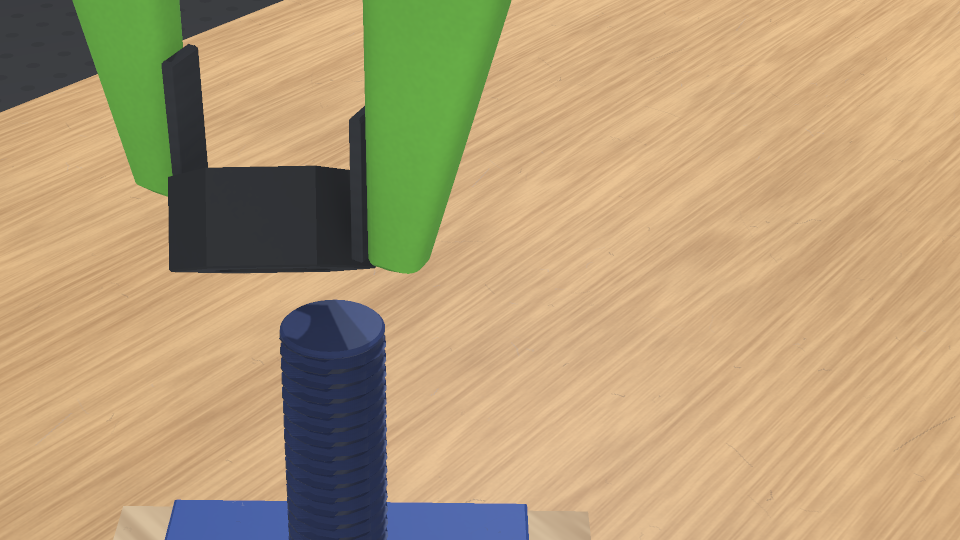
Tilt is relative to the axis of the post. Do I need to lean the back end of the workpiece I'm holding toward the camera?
Yes.

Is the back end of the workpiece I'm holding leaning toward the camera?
No.

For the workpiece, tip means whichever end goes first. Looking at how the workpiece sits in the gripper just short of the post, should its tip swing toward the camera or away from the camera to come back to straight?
Its tip should swing 31° away from the camera.

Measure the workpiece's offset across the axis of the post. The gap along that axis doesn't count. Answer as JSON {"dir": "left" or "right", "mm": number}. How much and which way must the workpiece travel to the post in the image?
{"dir": "right", "mm": 8.2}

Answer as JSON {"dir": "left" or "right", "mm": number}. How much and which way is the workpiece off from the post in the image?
{"dir": "left", "mm": 8.2}

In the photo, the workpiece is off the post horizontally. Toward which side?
The left side
